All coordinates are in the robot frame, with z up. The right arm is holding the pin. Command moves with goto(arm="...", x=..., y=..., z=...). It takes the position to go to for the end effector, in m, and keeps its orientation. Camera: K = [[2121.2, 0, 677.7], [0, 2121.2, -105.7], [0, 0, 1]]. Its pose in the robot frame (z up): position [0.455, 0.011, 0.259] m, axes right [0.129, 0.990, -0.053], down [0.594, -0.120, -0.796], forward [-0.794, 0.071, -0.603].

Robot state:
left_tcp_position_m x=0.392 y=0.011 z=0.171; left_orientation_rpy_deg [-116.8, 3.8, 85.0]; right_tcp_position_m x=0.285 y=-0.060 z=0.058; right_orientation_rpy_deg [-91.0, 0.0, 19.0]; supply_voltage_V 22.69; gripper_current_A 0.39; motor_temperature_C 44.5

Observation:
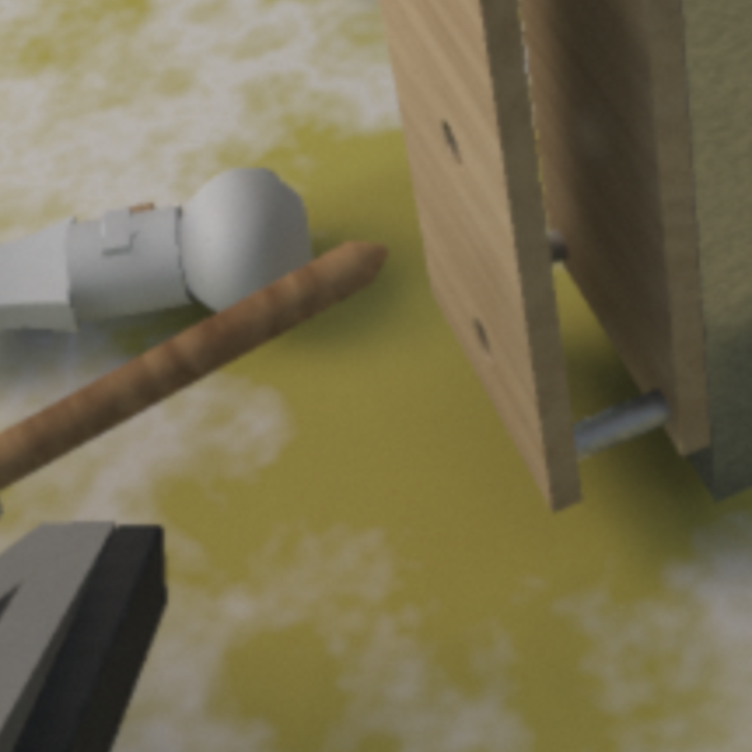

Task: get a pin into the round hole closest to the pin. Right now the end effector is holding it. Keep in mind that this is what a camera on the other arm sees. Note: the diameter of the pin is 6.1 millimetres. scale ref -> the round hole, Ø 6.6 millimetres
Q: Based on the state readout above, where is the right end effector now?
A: x=0.285 y=-0.060 z=0.058

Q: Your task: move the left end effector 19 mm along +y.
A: goto(arm="left", x=0.392, y=0.030, z=0.171)

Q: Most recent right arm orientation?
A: [-91.0, 0.0, 19.0]
